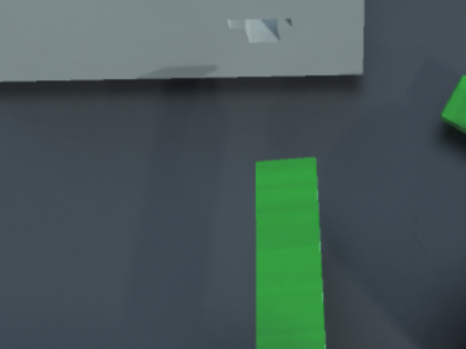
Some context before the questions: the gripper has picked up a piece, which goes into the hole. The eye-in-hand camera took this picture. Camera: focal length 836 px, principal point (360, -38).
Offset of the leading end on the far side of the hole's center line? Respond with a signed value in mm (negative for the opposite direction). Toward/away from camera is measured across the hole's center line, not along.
0.4
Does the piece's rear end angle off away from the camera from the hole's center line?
no
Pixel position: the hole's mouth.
(262, 31)
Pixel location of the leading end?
(288, 170)
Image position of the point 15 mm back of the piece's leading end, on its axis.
(291, 295)
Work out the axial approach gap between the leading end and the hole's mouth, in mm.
18.2
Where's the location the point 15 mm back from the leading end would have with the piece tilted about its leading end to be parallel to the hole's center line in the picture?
(285, 300)
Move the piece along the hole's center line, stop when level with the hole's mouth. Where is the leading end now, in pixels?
(290, 32)
